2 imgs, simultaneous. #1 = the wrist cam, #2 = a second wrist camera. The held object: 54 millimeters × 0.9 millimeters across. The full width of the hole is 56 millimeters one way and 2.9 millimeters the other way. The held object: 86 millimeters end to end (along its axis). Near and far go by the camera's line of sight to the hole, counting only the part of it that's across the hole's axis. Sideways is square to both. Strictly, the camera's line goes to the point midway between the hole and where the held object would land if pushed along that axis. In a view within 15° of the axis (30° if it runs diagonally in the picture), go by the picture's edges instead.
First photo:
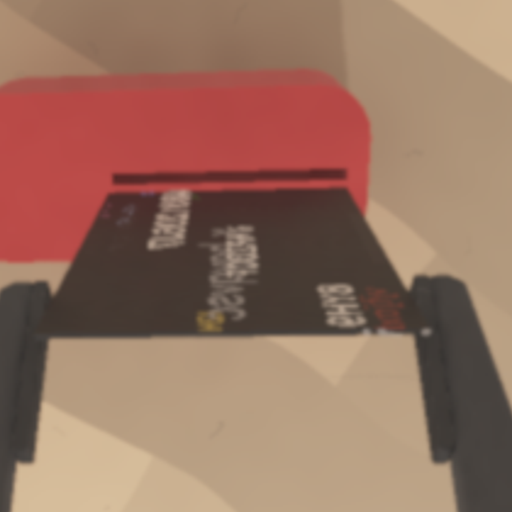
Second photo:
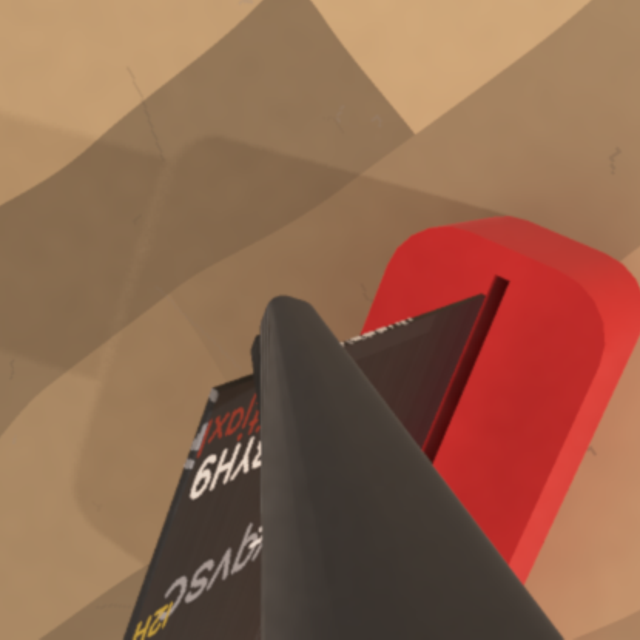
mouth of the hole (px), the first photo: (228, 176)
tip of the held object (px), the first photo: (226, 191)
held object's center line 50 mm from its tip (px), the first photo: (227, 256)
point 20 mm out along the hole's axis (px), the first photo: (228, 196)
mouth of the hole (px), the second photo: (444, 416)
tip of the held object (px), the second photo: (425, 434)
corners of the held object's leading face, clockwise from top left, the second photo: (478, 300), (483, 302), (375, 560), (371, 557)
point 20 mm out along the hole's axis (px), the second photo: (403, 441)
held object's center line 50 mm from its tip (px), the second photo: (292, 517)
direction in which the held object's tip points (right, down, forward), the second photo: [0.54, -0.05, 0.84]
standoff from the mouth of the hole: 11.3 mm
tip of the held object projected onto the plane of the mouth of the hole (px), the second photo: (447, 420)
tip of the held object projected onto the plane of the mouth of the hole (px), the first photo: (226, 180)

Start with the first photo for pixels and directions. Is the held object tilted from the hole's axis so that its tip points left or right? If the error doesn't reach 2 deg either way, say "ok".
ok

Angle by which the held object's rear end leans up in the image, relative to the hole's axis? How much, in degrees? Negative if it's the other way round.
0

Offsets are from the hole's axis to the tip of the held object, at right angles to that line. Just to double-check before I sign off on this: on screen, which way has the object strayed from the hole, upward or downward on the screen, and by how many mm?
Downward, 0.9 mm

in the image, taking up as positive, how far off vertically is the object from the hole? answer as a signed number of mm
-0.9 mm

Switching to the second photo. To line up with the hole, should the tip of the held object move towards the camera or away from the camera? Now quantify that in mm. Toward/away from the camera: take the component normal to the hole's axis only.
away, 0.1 mm
